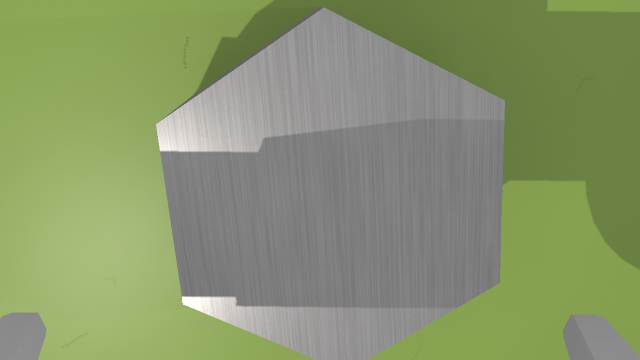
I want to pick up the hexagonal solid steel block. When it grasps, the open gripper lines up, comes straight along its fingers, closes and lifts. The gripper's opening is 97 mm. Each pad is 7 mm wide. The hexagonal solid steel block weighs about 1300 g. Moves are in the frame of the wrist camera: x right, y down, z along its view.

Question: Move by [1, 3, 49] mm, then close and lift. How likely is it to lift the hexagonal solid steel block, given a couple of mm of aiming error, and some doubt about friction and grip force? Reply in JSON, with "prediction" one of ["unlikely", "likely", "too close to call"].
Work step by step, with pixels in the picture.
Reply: Open fingertips: [135, 289] and [495, 290]
Their height above the table: 11 mm
Way in: clear.
The fingers overlap it by 21 mm from their tips.
They meet a corner or a slope.
That's too steep for friction to hold.
Answer: {"prediction": "unlikely"}

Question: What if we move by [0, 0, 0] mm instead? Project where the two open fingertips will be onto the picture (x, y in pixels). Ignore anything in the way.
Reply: [42, 320] and [566, 322]

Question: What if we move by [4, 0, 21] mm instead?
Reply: [107, 297] and [546, 299]
